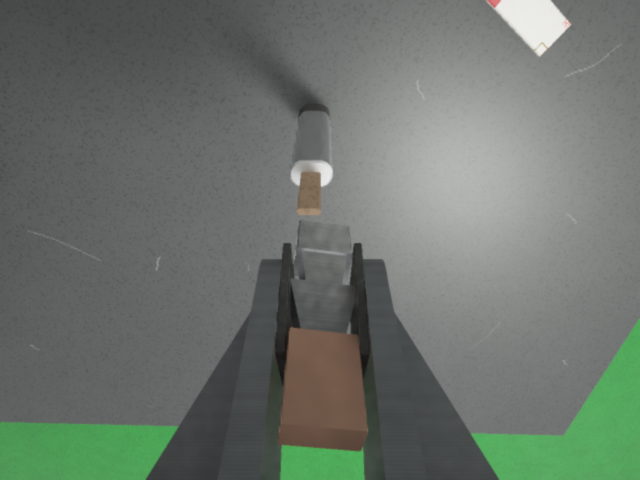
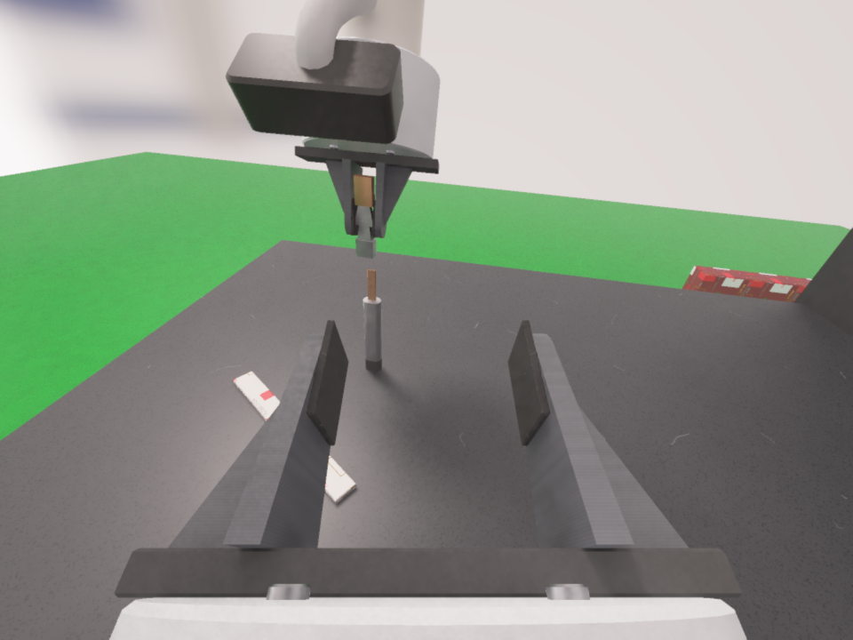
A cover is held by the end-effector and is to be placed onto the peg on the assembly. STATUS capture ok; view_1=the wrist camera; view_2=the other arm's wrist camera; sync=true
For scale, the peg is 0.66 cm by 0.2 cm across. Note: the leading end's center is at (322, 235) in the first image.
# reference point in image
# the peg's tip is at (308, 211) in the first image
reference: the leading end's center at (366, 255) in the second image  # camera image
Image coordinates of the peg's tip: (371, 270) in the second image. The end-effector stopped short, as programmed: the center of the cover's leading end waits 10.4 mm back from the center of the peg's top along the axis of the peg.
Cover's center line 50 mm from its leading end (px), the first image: (322, 417)
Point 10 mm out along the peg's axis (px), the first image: (307, 231)
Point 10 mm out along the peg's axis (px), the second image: (371, 257)
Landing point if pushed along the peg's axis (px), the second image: (366, 268)
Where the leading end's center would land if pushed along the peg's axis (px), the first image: (322, 215)
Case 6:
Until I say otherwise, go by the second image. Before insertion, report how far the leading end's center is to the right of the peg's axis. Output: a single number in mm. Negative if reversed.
-3
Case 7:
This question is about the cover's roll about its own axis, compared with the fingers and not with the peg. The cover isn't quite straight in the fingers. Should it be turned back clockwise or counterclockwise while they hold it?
It should be turned back counterclockwise, 9 degrees.
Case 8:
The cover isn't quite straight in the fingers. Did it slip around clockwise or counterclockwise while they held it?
It slipped around clockwise, 9 degrees.
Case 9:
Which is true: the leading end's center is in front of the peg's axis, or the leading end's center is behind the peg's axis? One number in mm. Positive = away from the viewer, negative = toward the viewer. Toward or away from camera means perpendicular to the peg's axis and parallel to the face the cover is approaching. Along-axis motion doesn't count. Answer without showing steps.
2
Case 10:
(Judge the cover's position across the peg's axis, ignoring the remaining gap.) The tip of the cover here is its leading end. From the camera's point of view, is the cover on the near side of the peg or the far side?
The far side.
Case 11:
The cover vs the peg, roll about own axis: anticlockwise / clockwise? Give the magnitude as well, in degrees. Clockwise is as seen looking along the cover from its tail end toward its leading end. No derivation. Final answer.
Clockwise, 9°
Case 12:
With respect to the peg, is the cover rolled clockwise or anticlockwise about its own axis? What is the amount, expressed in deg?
Clockwise, 9°
